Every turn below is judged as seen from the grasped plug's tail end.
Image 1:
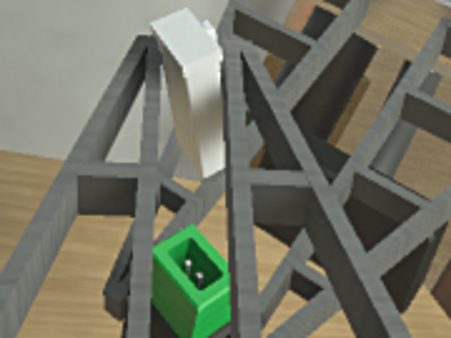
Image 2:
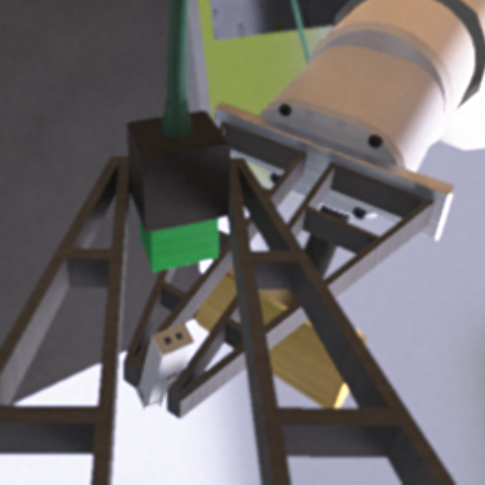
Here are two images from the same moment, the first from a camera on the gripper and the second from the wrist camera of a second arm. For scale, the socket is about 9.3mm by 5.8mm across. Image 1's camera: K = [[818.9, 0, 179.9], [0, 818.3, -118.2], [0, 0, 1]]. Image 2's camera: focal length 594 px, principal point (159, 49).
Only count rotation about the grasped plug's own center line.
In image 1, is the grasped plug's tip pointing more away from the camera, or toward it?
Away

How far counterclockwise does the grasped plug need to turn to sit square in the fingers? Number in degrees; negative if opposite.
-28

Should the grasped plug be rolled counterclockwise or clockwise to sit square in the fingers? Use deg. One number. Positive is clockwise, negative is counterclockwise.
+28
